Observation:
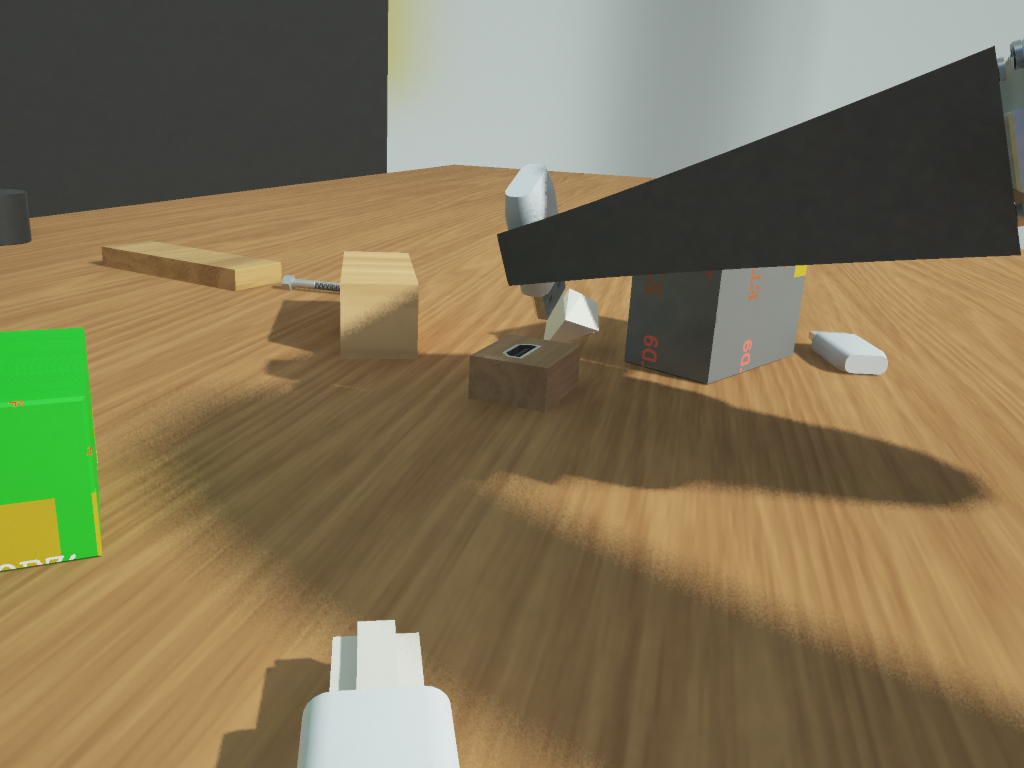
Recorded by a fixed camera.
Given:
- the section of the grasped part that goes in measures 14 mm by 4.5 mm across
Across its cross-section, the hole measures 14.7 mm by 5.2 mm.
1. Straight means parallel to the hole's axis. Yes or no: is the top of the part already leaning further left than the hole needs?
yes

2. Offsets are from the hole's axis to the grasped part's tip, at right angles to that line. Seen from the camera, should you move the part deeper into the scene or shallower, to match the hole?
Deeper

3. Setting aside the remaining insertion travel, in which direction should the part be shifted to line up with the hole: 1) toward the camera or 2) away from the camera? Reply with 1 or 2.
2

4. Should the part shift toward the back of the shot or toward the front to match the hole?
Toward the back

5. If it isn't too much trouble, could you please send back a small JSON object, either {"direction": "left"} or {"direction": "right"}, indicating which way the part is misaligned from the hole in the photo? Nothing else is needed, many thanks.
{"direction": "right"}

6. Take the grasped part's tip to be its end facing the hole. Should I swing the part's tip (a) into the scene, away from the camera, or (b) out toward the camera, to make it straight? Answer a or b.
b

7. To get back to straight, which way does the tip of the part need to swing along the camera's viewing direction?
Toward the camera

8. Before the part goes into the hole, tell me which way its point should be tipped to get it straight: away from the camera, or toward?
Toward
